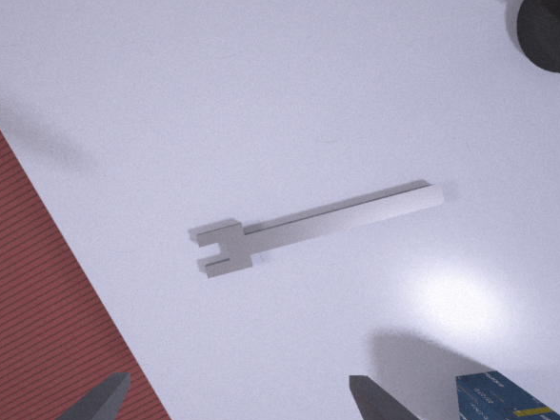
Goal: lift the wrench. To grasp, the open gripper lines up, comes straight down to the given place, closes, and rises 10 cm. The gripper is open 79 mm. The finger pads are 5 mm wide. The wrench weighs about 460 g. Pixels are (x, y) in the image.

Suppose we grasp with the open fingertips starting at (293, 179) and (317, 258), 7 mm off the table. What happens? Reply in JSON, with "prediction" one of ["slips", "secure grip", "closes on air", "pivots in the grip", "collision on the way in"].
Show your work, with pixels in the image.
Way in: clear.
The fingers overlap it by 4 mm from their tips.
Width at the pads: 18 mm
Once gripped, the pads press on it head-on.
Weight: about 460 g
Center of mass: (308, 227), 2 mm horizontally from the middle of where it's gripped
The pads can hold that.
Answer: {"prediction": "secure grip"}
